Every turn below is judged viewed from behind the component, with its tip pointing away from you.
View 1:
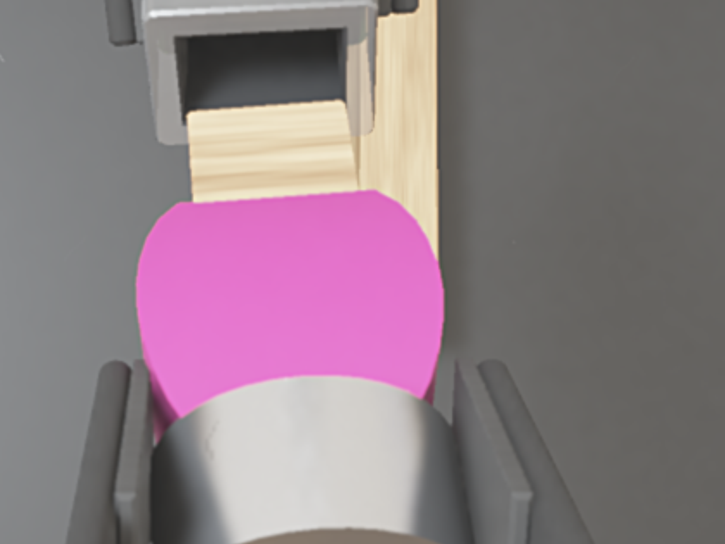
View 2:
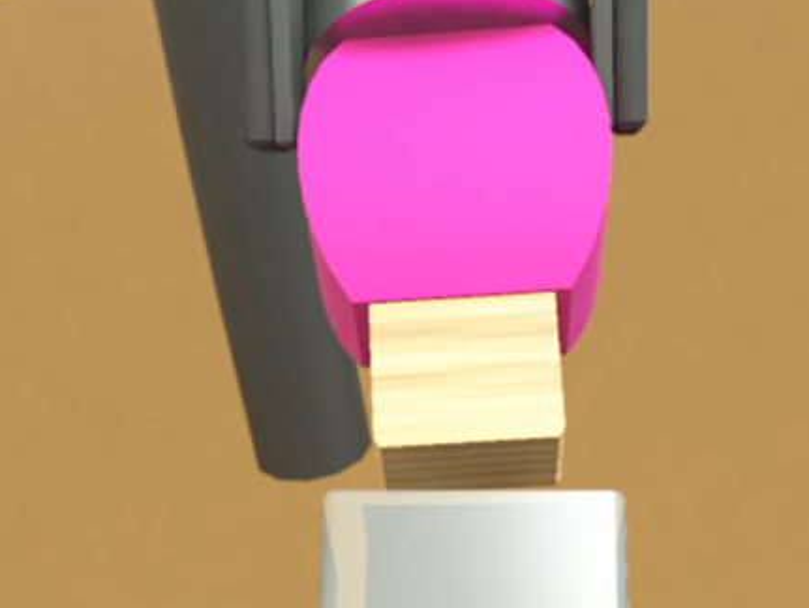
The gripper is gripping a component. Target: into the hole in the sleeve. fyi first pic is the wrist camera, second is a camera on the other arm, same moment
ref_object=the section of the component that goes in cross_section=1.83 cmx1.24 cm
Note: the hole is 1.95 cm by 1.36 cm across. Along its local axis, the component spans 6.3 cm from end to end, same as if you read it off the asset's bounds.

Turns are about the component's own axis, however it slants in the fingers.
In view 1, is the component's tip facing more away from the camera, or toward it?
away
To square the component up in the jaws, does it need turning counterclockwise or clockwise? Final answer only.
clockwise
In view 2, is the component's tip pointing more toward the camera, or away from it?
toward
